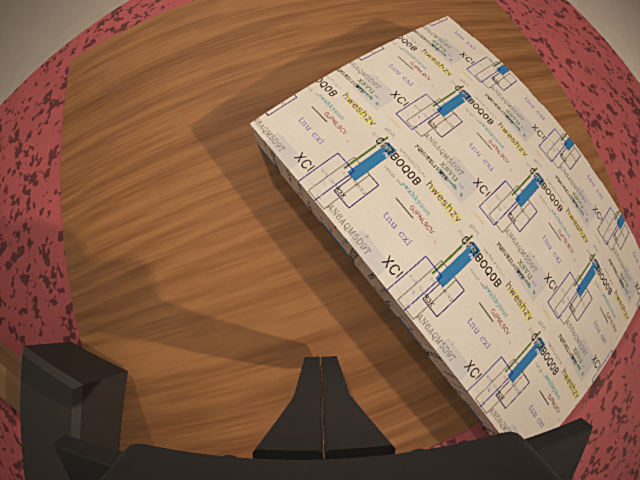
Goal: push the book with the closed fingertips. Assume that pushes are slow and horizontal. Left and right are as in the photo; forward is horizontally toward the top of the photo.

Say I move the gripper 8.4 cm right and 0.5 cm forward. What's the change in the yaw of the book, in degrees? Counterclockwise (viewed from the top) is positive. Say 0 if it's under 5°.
19
